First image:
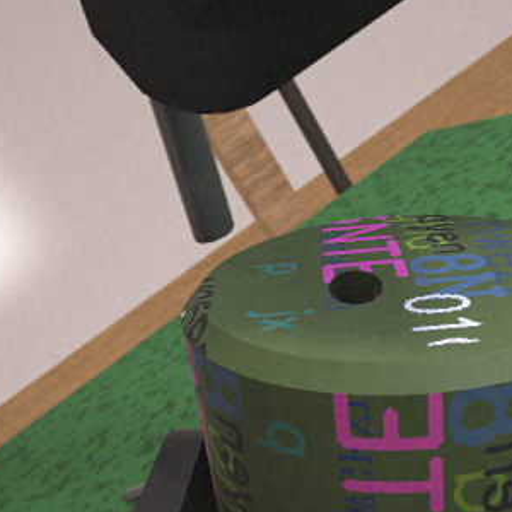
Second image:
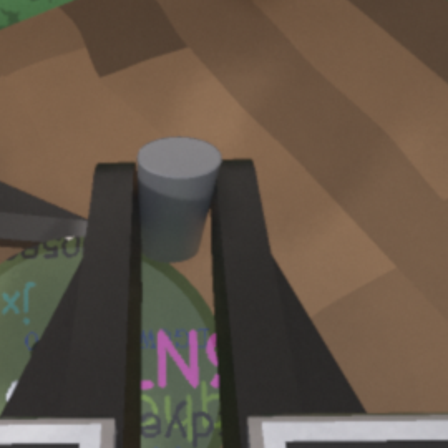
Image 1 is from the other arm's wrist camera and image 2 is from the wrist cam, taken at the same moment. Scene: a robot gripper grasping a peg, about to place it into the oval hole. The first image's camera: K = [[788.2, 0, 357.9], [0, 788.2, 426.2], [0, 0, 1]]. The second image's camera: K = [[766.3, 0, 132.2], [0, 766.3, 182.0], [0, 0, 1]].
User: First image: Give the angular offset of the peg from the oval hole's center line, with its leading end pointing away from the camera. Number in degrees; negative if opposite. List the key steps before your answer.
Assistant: Leading end at [214, 233]
10 mm back along its center line: [186, 142]
If it were straight, that would be at [200, 140]
The difference has a component of 1.1 px away from the camera
At about 1.85 px/mm, that's 1.1 / 1.85 = 0.6 mm
Its rear end leans asin(0.6 / 10) = 3° that way, so its leading end points towards the camera
Final answer: -3
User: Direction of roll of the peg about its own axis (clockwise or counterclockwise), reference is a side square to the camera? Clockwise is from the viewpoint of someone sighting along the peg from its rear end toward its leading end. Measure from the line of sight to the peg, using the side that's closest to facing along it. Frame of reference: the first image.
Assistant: Clockwise
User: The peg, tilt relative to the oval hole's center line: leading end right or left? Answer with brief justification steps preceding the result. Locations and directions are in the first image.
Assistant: Leading end at [214, 233]
10 mm back along its center line: [186, 142]
If it were straight, that would be at [200, 140]
The difference has a component of 13.9 px left
At about 9.47 px/mm, that's 13.9 / 9.47 = 1.5 mm
Its rear end leans asin(1.5 / 10) = 9° that way, so its leading end points right
Final answer: Right
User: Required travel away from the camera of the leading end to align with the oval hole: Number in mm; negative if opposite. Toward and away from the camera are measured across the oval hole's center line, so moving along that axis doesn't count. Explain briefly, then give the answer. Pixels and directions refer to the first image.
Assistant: Leading end at [214, 233], oval hole at [355, 286]
Gap along the axis ≈ 1.6 mm
Pushed straight in, it lands at [217, 246]
Its miss has a component of 53.3 px away from the camera
Scale that way ≈ 3.1 px/mm
Offset = 53.3 / 3.1 = 17.2 mm
Final answer: -17.2
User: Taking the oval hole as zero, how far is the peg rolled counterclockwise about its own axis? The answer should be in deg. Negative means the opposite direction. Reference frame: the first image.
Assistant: -2
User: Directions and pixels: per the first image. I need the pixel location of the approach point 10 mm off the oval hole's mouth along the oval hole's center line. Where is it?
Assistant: [348, 181]
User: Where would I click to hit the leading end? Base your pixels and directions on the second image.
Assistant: [169, 247]
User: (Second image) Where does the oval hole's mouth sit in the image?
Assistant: [61, 352]
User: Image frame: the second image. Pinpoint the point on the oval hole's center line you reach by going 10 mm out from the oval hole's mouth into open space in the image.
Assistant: [49, 354]
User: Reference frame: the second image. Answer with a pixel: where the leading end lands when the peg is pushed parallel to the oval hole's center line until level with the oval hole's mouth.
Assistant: [169, 248]
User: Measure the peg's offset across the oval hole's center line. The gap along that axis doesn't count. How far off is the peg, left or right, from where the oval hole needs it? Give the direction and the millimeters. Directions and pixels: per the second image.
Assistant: 16.1 mm right
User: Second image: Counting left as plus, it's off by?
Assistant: -16.1 mm
